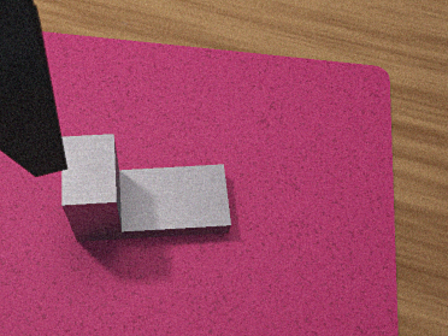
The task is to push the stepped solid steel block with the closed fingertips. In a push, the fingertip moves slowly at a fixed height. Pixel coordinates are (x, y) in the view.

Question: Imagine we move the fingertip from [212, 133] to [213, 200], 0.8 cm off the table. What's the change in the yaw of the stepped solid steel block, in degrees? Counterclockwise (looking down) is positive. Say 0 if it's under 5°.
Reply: -24
